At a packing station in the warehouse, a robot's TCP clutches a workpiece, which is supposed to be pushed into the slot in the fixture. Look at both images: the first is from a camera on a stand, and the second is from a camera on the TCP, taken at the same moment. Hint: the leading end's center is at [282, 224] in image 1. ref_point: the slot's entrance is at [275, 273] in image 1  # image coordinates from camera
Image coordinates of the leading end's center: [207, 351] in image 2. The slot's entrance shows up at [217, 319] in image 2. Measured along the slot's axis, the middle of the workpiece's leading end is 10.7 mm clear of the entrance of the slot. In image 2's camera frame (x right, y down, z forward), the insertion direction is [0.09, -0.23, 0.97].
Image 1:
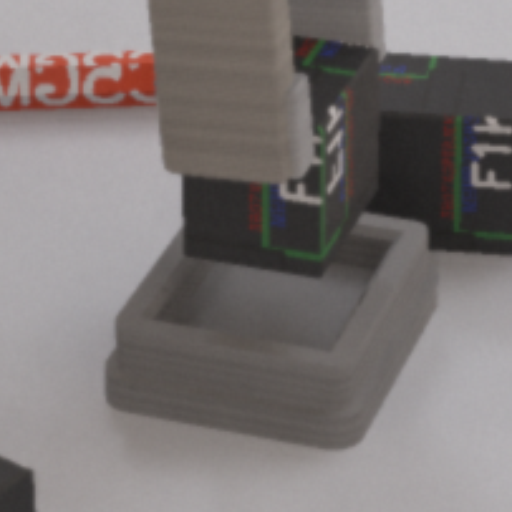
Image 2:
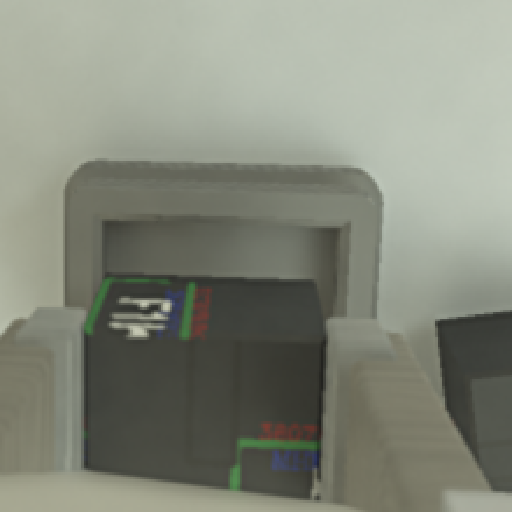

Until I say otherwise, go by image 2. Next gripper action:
It's lined up and straight, so slide it straight in.
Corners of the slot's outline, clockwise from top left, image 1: [228, 206], [393, 234], [325, 345], [151, 314]
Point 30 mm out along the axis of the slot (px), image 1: [274, 118]
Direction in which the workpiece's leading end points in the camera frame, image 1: [-0.01, 0.90, 0.43]
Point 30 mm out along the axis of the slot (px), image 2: [213, 385]
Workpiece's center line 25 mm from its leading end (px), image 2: [202, 413]
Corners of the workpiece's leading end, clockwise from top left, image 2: [111, 276], [309, 283], [302, 425], [110, 417]
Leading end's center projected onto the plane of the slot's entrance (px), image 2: [209, 330]
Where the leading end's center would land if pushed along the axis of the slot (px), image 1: [283, 278]
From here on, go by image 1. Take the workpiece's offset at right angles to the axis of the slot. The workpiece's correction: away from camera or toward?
Away from the camera.
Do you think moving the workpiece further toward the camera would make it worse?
Yes
